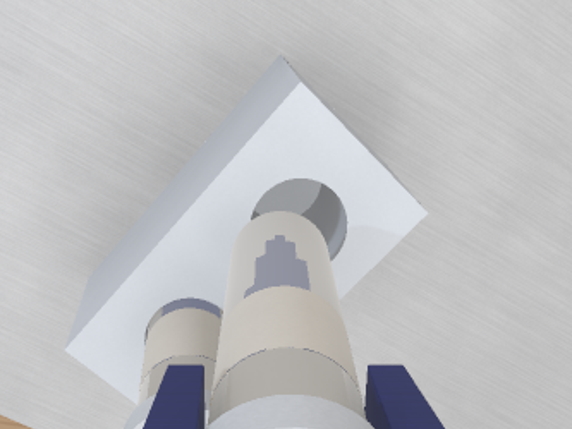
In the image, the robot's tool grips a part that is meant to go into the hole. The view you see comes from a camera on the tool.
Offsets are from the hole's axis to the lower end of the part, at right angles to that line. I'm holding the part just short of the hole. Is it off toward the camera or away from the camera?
It's off away from the camera.

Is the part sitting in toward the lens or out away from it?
out

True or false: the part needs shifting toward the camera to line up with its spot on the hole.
True

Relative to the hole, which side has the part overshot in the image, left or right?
Left

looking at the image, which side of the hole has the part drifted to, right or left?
left

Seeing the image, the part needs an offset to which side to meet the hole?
The right

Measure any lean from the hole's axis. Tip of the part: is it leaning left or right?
Right.

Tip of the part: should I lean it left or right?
Left.

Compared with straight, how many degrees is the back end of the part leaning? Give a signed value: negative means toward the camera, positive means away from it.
-3°
